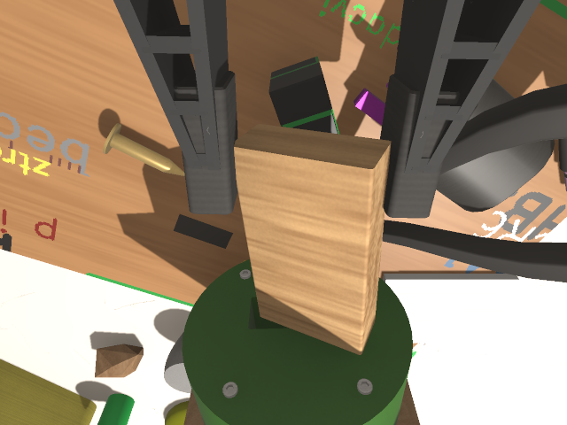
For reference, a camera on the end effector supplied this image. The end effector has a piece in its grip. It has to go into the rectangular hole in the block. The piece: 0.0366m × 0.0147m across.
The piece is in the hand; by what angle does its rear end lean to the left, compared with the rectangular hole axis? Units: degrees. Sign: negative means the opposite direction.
1
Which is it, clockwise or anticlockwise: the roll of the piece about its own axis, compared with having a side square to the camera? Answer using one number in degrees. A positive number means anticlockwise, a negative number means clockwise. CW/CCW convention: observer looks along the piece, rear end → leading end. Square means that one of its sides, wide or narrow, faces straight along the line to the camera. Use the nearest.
-26
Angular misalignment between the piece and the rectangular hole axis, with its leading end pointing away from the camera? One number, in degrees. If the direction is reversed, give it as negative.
1
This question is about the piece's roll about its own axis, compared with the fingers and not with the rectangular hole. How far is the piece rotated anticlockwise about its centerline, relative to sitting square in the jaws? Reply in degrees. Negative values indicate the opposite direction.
-27
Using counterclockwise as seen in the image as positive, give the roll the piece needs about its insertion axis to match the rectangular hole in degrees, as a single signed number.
28
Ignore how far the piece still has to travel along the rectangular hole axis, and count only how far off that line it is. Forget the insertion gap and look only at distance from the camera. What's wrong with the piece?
Too close to the camera.
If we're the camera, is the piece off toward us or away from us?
toward us
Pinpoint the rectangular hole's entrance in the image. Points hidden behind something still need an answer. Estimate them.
[300, 310]
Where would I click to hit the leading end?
[316, 318]
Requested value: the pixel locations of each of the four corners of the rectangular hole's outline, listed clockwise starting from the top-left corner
[251, 296], [348, 293], [354, 326], [247, 329]
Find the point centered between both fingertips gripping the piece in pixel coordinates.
[307, 198]
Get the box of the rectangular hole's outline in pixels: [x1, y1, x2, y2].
[247, 293, 354, 329]
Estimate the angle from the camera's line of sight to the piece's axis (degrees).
39°
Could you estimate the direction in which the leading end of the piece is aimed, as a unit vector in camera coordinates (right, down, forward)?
[0.08, 0.81, 0.57]
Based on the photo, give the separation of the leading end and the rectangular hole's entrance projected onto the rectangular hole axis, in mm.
4.8 mm
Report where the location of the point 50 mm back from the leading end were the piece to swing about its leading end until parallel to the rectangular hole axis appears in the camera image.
[314, 192]
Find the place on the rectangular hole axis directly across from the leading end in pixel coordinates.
[299, 301]
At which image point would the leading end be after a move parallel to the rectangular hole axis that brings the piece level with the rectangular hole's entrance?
[316, 327]
